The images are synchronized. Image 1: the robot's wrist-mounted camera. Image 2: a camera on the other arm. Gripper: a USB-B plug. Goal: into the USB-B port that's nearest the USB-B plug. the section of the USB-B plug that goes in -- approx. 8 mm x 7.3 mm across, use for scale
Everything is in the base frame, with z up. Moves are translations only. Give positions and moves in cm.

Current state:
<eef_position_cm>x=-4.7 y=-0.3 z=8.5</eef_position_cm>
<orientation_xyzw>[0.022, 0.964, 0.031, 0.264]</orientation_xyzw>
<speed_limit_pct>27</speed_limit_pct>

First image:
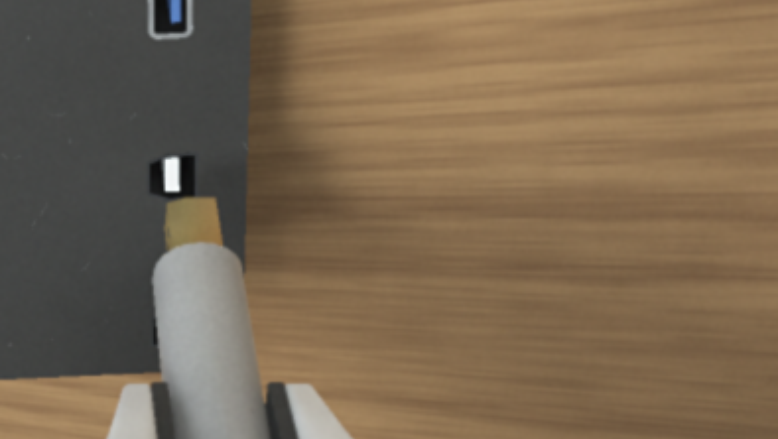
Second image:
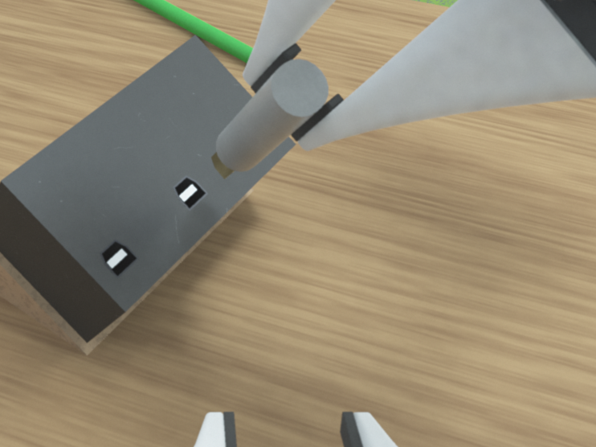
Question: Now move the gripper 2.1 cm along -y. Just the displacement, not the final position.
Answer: x=0.0 y=-2.1 z=0.0
